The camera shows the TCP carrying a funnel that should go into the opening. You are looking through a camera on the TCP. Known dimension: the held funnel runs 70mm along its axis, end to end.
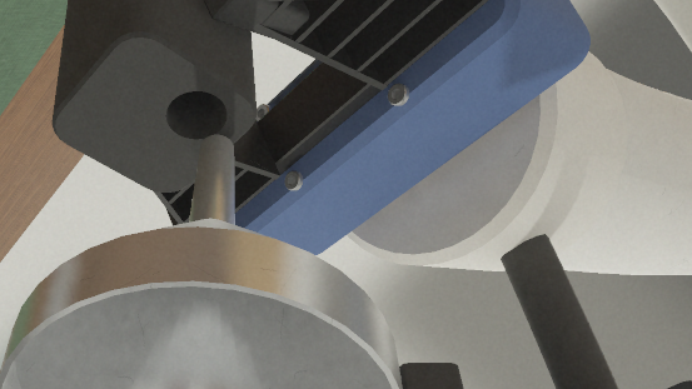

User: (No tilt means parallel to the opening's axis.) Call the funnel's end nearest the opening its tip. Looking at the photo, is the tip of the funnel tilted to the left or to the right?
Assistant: To the right.
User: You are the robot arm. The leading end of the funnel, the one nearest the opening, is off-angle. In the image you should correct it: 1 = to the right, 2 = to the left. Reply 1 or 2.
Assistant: 2
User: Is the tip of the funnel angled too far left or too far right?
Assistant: Too far right
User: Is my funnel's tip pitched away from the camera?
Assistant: Yes.
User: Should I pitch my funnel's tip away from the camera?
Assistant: No.
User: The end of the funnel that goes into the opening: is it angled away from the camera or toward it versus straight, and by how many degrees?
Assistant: Away from the camera, 10°
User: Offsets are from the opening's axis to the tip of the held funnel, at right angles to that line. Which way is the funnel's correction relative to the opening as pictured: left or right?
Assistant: Left
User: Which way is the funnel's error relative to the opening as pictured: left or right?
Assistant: Right
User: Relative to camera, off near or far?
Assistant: Far
